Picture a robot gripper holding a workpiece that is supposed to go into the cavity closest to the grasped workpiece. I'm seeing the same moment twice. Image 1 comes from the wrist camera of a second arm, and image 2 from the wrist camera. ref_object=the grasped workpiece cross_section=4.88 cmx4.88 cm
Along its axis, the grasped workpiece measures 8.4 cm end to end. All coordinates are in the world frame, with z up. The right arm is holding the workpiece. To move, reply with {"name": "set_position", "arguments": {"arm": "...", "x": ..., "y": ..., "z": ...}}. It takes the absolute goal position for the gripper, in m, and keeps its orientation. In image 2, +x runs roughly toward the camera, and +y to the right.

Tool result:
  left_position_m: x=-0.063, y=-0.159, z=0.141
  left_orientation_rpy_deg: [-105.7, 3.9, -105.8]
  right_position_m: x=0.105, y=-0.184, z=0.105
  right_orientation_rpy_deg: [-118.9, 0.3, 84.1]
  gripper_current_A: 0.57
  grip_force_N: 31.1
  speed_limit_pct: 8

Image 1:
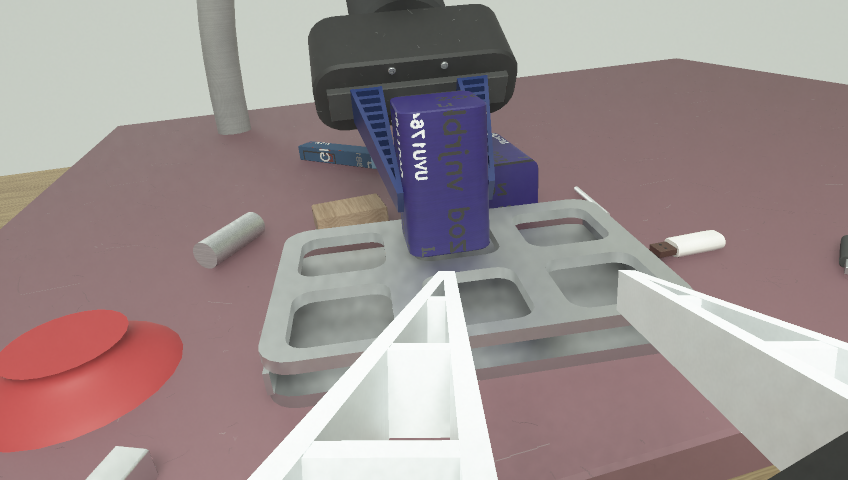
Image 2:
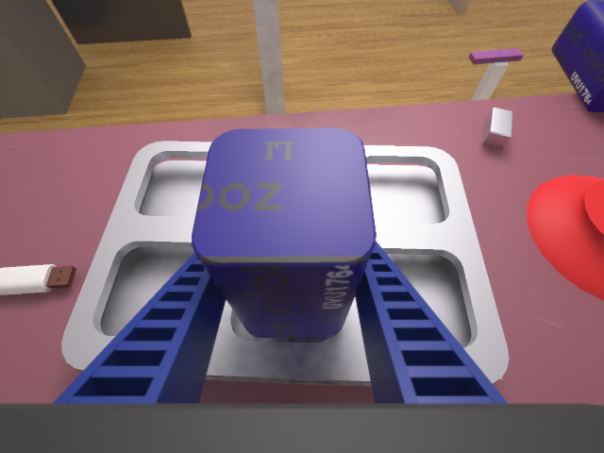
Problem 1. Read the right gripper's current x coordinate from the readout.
0.105 m
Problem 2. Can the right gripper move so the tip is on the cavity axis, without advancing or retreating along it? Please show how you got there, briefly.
Now at x=0.105, y=-0.184, z=0.105
Move by x=-0.001, y=-0.005, z=0.000
x: 0.105 - 0.001 = 0.104
y: -0.184 - 0.005 = -0.189
z: 0.105 + 0.000 = 0.105
Final answer: {"name": "set_position", "arguments": {"arm": "right", "x": 0.104, "y": -0.189, "z": 0.105}}
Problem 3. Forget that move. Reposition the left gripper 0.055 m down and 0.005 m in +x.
{"name": "set_position", "arguments": {"arm": "left", "x": -0.058, "y": -0.159, "z": 0.086}}
